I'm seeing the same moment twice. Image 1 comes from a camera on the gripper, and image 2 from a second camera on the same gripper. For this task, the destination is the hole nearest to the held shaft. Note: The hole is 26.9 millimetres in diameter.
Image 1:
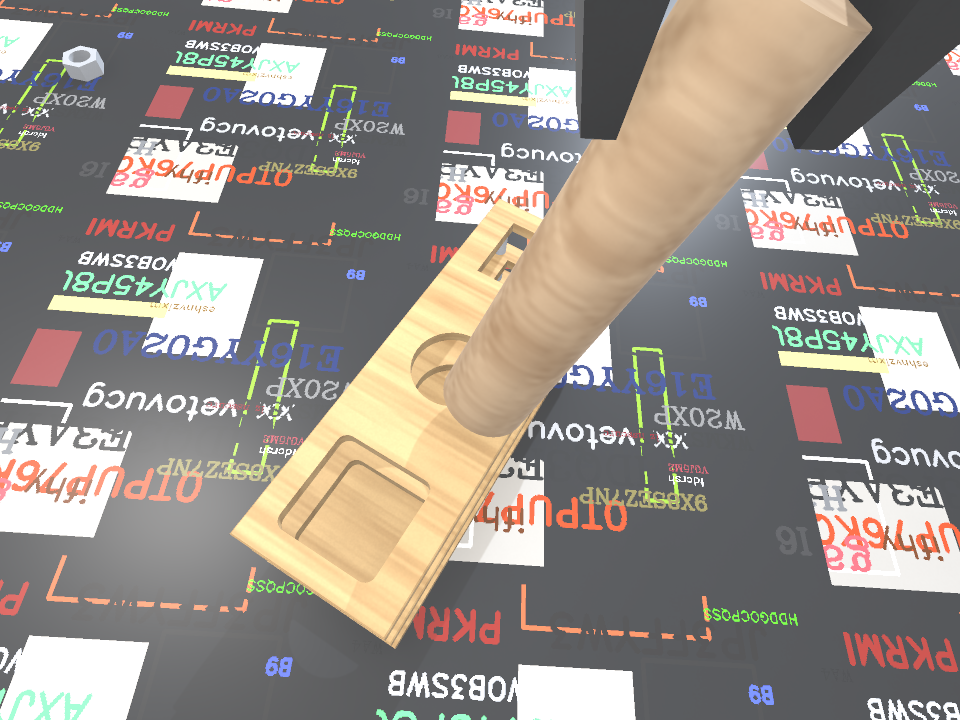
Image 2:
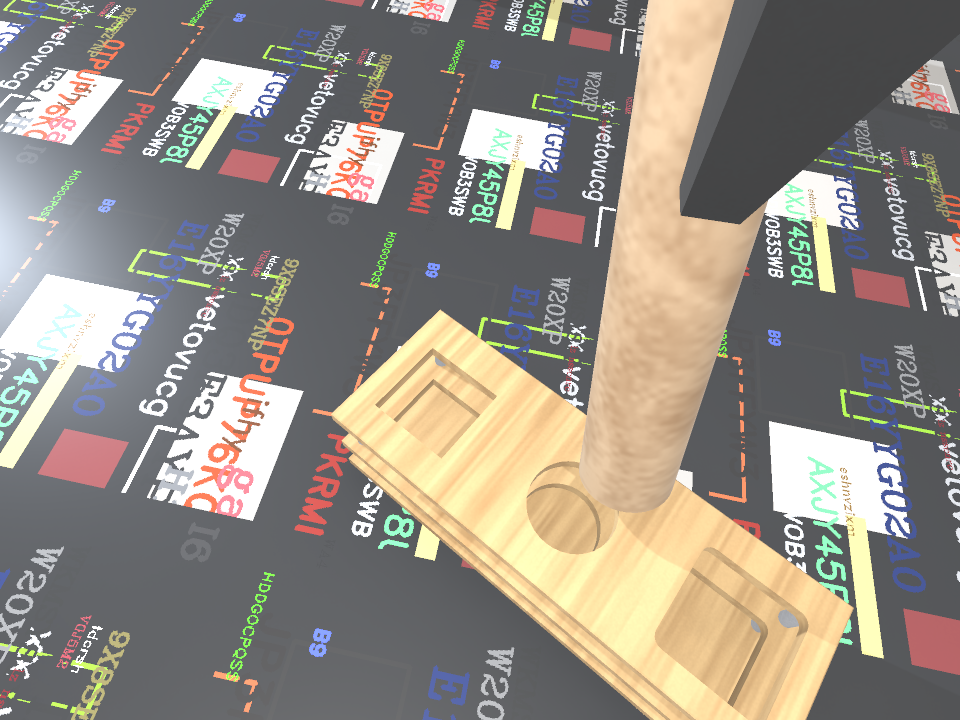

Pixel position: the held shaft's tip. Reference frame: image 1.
(484, 397)

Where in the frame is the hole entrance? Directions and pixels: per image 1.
(452, 368)

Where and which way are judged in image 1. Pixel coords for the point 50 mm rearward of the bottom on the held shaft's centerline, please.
(564, 290)

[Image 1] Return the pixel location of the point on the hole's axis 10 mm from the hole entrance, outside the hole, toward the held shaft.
(453, 352)

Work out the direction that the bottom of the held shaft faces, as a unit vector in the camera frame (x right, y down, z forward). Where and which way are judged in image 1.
[-0.37, 0.56, 0.74]

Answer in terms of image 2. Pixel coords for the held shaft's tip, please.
(625, 473)

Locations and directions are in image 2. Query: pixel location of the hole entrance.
(572, 505)

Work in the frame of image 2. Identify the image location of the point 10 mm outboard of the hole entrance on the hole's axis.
(579, 496)

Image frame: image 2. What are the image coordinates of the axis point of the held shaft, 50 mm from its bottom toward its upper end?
(657, 337)

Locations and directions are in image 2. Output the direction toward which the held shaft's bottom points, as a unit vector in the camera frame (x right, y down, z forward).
[0.02, 0.75, 0.66]

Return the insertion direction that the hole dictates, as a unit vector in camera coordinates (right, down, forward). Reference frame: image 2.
[-0.06, 0.49, 0.87]

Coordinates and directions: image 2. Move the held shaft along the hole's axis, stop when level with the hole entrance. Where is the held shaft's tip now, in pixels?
(619, 480)

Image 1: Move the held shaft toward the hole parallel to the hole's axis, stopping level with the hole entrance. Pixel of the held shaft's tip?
(483, 406)

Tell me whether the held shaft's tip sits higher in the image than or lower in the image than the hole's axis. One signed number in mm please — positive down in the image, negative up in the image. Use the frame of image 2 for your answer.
-8

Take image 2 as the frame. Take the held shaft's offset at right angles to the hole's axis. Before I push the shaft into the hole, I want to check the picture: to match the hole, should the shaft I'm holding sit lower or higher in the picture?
lower

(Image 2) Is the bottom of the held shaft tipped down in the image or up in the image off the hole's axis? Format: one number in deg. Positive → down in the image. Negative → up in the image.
+19

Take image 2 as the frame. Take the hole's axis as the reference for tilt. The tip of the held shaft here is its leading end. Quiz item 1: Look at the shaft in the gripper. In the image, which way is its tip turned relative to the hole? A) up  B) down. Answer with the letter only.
B

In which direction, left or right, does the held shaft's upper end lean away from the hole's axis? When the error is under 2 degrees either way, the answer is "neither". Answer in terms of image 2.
left

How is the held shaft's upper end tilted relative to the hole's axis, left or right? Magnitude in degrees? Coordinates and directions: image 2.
left, 4 degrees

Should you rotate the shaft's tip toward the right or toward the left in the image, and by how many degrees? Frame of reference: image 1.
Toward the right, 18°

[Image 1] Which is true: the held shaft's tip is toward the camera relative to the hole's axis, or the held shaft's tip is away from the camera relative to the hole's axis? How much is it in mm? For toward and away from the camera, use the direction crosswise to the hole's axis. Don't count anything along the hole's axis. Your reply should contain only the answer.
toward, 13 mm

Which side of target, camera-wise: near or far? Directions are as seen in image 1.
Near.
